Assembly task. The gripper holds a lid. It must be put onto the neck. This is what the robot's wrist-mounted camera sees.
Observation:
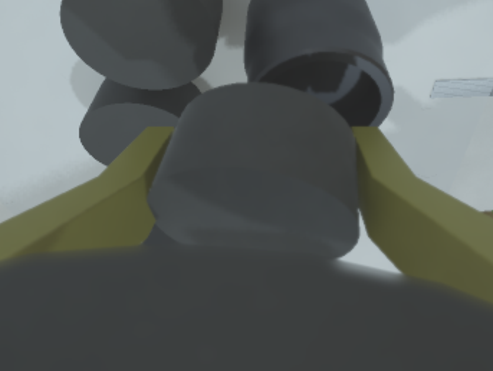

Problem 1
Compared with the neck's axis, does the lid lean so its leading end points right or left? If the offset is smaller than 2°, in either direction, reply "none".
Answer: right
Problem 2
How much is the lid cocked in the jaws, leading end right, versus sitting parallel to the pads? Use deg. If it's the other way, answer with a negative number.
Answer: 6
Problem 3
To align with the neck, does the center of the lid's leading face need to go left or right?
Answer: right
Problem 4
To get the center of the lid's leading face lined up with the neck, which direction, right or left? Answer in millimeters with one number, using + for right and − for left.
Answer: 17.3
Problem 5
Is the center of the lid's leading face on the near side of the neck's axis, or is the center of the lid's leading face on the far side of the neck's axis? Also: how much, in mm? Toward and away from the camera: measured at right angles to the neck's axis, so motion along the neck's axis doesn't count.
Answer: 2.8 mm to the far side
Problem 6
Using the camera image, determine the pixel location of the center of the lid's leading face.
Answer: [266, 144]
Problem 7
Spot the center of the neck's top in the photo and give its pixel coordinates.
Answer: [320, 107]
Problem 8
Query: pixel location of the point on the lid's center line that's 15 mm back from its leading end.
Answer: [257, 191]
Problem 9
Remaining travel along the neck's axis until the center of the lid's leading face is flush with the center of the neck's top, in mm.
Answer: 10.6 mm
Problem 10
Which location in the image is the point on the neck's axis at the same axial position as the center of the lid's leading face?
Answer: [324, 134]
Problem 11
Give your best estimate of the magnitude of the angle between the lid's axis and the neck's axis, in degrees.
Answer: 8
